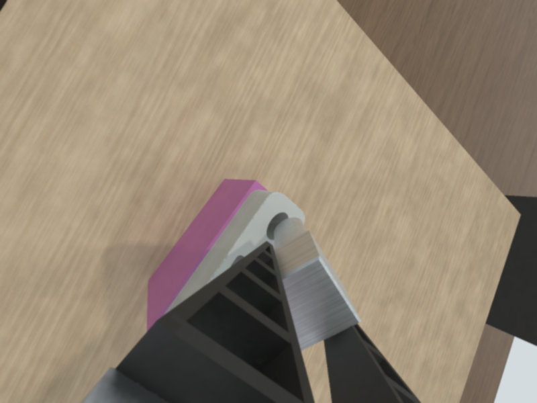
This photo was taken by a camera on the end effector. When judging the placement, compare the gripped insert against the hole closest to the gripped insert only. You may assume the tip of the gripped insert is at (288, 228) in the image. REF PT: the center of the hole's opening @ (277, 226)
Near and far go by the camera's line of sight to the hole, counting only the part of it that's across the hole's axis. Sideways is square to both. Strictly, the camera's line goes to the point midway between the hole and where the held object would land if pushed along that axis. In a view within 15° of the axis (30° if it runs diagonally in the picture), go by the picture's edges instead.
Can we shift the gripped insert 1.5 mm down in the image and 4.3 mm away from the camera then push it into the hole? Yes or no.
No. That move goes the wrong way. Swing the gripped insert's tail end 18° up in the image and 22° away from the camera, pivoting on its tip. Turn it 17° counterclockwise, as seen from its tail end. Shift the gripped insert 1.5 mm down in the image and 4.3 mm towards the camera. Then push it straight in.
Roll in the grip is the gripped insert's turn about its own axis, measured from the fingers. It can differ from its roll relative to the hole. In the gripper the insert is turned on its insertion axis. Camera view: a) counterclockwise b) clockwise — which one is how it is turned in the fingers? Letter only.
b
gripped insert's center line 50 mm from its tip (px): (293, 257)
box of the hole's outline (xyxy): [266, 212, 288, 240]
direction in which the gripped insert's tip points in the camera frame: [0.02, -0.24, 0.97]
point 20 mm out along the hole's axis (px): (290, 231)
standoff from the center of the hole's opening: 9.4 mm
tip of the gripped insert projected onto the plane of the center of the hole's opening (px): (282, 226)
